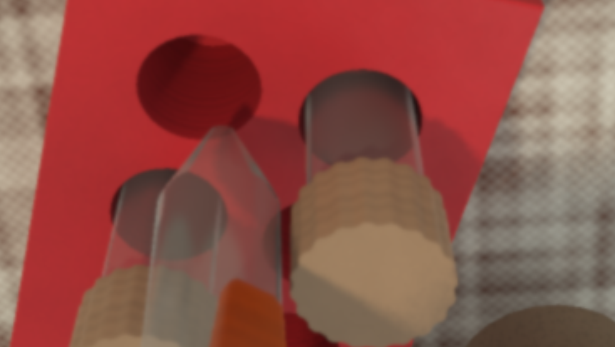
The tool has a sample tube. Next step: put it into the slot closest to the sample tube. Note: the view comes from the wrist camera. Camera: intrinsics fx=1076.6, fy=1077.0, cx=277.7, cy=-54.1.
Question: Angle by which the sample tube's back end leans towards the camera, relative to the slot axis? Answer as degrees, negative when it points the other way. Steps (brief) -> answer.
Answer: If it were straight, the sample tube would be seen about 37° from end-on
It's seen about 41° from end-on
Its back end leans 41 - 37 = 4° away from the camera, so its tip points towards the camera
Answer: -4
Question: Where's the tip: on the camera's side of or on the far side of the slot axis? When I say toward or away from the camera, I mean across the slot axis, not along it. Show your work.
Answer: Tip at [222, 136], slot at [199, 88]
Gap along the axis ≈ 6.6 mm
Pushed straight in, it lands at [225, 109]
Its miss has a component of 17.0 px away from the camera
Scale that way ≈ 5.75 px/mm
Offset = 17.0 / 5.75 = 3.0 mm
Answer: far side
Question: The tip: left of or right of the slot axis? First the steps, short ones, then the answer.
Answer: Tip at [222, 136], slot at [199, 88]
Gap along the axis ≈ 6.6 mm
Pushed straight in, it lands at [225, 109]
Its miss has a component of 28.6 px right
Scale that way ≈ 6.94 px/mm
Offset = 28.6 / 6.94 = 4.1 mm
Answer: right
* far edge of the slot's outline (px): [192, 139]
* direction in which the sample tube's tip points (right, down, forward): [-0.01, -0.52, 0.85]
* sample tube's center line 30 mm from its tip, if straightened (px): [204, 294]
